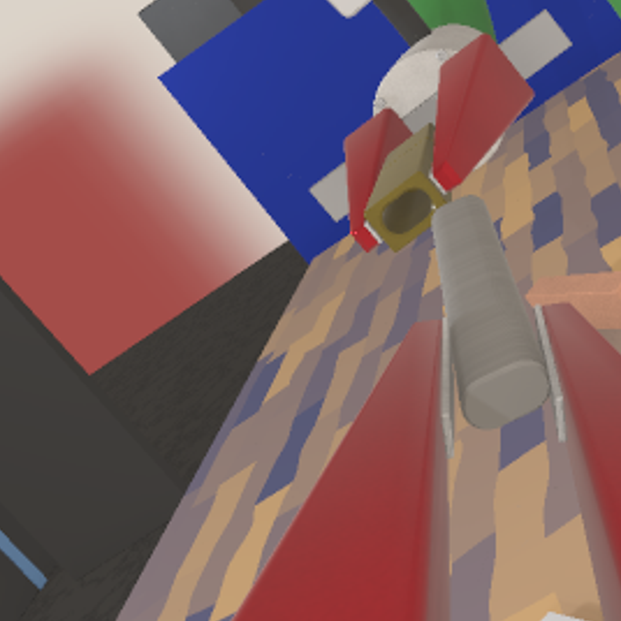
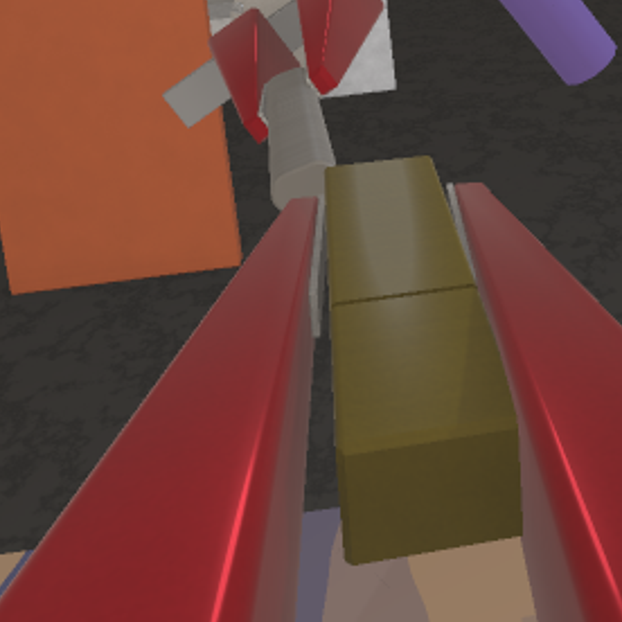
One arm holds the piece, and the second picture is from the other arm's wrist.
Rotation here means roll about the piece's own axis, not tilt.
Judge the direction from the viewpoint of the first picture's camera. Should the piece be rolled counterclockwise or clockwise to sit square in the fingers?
Clockwise
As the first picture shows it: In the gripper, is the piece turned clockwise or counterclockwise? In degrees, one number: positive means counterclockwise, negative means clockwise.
+16
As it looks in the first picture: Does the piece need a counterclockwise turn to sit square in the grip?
No
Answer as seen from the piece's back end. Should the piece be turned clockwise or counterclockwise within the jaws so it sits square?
Clockwise
